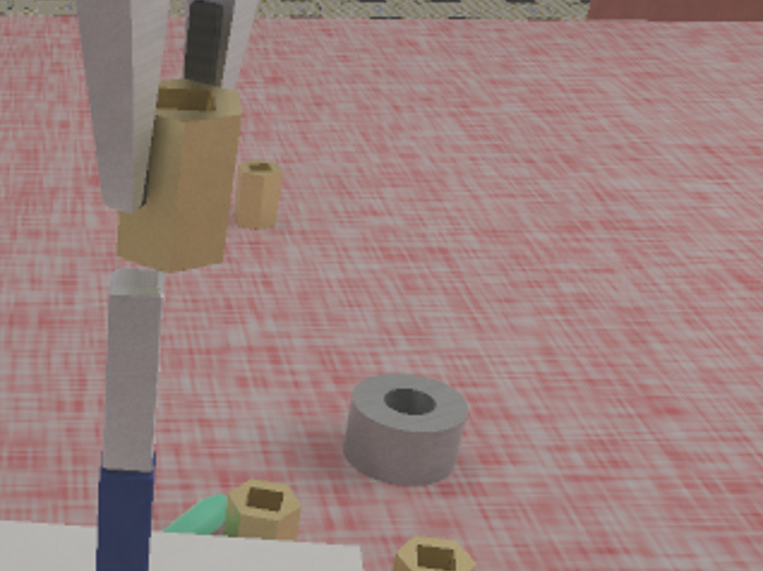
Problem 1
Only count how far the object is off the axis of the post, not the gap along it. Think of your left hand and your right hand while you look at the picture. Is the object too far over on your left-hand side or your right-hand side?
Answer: It's too far over on the right-hand side.

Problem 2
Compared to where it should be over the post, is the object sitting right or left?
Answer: right

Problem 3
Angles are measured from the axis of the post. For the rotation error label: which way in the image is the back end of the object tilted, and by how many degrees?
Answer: Right, 2°

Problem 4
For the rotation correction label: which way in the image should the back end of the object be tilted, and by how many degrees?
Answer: Left, 2°
